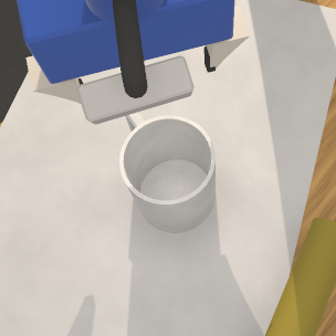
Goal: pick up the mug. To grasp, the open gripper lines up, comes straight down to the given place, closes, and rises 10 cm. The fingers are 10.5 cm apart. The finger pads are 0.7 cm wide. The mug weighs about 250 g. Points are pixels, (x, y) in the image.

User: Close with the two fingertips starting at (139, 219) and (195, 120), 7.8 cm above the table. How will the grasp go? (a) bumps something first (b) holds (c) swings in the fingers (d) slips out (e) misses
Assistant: b
